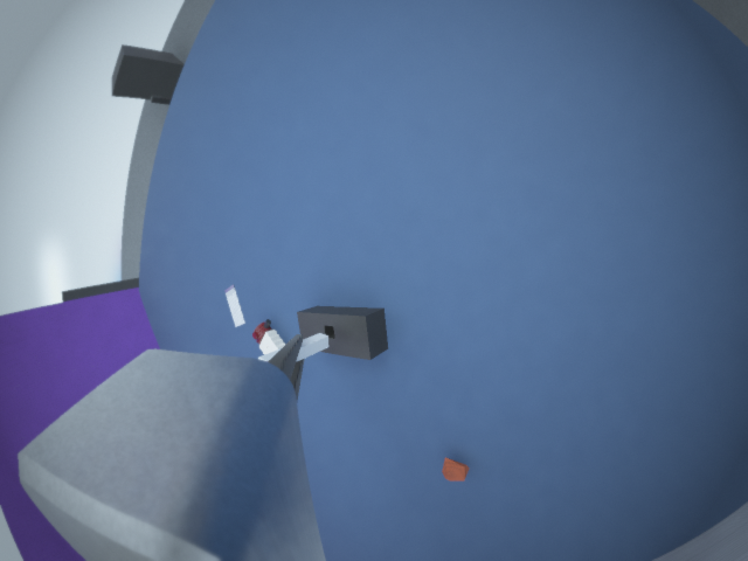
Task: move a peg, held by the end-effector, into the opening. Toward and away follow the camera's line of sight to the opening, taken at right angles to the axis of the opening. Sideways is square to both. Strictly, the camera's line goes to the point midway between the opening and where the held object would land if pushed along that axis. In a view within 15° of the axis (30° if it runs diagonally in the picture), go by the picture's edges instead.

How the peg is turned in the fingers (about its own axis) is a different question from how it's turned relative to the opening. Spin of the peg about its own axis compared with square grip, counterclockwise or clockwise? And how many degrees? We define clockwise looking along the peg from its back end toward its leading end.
Unclear from this view: probably between 27° clockwise and 6° counterclockwise. I'd look again from closer, or from another side.
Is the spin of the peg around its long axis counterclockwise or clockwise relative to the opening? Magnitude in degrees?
Can't tell exactly from this view: probably between 22° clockwise and 10° counterclockwise. A closer look or another angle would help.
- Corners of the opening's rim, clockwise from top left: [323, 325], [333, 326], [334, 339], [325, 337]
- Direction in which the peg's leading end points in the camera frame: [0.56, -0.15, 0.82]
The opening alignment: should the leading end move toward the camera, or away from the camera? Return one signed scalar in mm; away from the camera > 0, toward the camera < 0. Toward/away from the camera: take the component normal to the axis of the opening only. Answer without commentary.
+2.1
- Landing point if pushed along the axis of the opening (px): [333, 336]
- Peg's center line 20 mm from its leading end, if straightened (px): [303, 348]
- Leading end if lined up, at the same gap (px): [319, 336]
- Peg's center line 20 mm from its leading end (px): [303, 348]
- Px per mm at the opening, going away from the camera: 0.9
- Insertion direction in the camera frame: [0.56, -0.15, 0.82]
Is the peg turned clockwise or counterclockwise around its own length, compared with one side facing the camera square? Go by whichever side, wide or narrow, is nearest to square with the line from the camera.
Clockwise
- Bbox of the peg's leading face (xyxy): [318, 332, 328, 347]
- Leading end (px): [323, 340]
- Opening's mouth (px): [329, 332]
